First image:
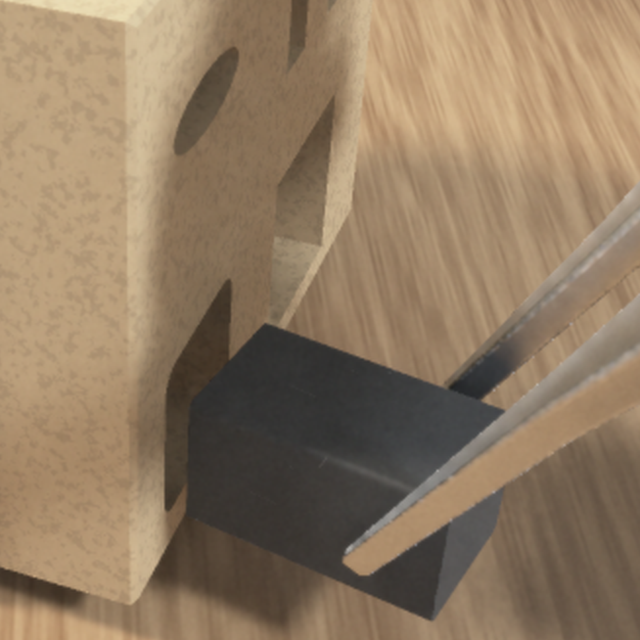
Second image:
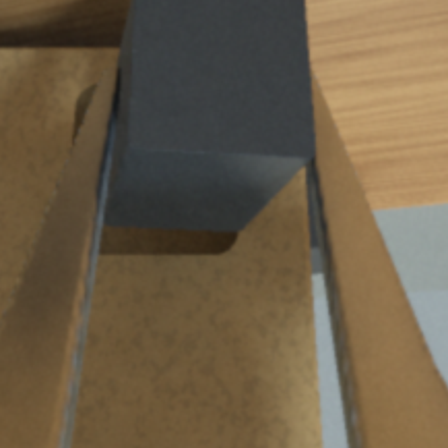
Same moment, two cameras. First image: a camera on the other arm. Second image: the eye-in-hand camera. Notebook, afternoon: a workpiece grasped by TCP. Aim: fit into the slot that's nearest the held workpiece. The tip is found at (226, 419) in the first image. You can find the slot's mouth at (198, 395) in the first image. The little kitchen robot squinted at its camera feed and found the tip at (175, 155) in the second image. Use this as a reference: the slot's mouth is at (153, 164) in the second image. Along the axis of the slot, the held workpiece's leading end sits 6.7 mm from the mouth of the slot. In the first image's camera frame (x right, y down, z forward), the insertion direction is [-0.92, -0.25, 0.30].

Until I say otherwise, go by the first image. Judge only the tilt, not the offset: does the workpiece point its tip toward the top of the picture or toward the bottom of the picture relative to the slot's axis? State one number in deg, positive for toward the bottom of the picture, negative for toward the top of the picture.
-7
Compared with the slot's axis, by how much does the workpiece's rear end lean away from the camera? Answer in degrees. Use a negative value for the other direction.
-8
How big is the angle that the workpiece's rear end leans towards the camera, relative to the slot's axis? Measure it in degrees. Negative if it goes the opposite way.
8
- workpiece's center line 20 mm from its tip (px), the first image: (330, 461)
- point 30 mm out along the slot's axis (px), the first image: (365, 437)
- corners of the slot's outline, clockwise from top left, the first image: (233, 267), (226, 410), (163, 523), (165, 378)
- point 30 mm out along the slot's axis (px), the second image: (144, 112)
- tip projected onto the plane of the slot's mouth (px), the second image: (177, 165)
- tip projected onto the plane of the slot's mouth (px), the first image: (189, 410)
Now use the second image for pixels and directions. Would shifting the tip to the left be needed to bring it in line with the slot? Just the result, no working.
yes
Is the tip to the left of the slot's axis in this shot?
no
